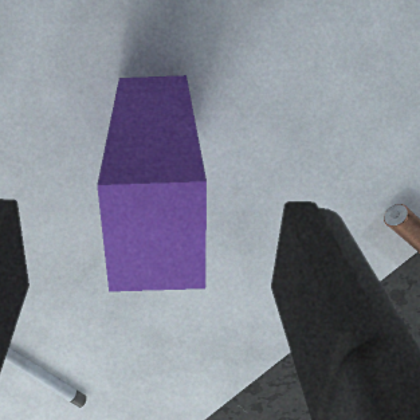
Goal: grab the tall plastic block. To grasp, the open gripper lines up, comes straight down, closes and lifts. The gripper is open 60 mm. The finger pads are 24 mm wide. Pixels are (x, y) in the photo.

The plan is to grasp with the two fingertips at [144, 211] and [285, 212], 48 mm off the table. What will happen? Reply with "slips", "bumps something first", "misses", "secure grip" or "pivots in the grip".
bumps something first
